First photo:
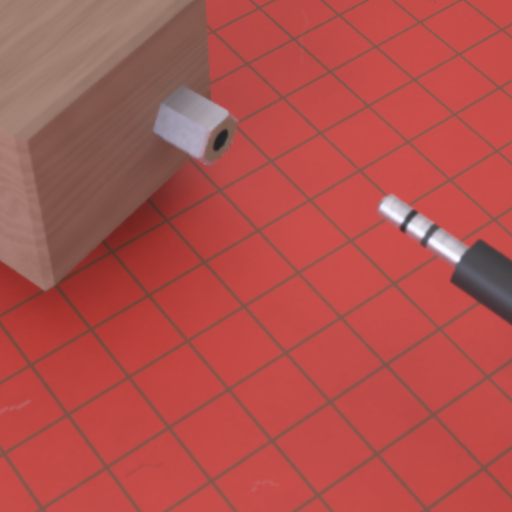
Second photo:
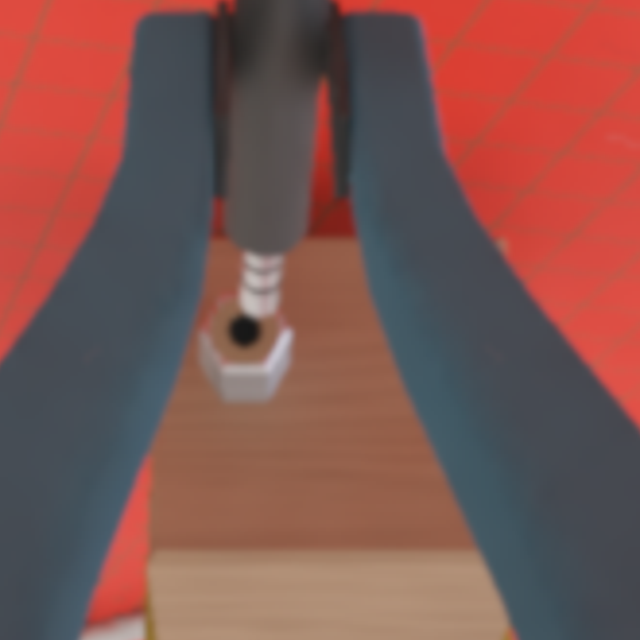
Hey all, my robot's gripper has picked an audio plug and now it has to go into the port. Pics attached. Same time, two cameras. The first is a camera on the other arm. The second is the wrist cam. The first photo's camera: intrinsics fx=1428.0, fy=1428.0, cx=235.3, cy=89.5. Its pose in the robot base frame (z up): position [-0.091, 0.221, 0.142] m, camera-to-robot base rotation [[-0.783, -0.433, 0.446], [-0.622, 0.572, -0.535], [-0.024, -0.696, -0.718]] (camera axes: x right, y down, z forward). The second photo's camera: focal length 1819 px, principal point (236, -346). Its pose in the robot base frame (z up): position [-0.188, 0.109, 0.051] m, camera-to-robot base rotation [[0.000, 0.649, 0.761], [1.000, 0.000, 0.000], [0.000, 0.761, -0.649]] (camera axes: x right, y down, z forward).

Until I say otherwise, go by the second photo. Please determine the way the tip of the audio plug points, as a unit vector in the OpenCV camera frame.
[-0.03, 0.73, 0.68]

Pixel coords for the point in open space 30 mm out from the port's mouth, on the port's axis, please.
(246, 212)

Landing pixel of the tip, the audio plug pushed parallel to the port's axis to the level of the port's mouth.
(256, 411)

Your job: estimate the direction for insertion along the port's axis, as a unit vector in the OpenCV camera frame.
[0.00, 0.65, 0.76]

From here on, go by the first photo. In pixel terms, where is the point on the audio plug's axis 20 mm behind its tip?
(503, 286)

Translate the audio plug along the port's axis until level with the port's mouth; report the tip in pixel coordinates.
(213, 107)

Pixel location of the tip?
(382, 202)

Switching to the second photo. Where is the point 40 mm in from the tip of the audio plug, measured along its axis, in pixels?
(278, 37)

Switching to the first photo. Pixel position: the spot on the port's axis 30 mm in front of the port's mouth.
(384, 234)

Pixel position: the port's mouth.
(220, 140)

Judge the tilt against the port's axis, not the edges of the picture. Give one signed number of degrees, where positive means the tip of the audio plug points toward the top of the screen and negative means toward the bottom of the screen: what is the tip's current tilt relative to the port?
5.1

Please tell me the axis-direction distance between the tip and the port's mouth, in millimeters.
30.0 mm

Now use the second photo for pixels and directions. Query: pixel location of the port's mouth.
(244, 330)

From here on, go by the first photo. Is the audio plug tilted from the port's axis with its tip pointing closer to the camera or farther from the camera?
Closer

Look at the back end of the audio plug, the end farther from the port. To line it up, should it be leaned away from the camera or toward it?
Toward it

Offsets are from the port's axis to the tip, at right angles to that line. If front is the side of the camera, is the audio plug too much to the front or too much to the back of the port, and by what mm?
Too much to the front, 7.4 mm.

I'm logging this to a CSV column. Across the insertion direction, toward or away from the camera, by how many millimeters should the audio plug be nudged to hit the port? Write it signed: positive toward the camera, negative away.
-7.4

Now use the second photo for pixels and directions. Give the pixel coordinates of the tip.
(259, 300)

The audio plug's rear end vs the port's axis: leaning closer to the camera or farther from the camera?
Farther

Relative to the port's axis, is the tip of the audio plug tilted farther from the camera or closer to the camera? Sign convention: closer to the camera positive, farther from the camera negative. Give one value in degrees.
6.8
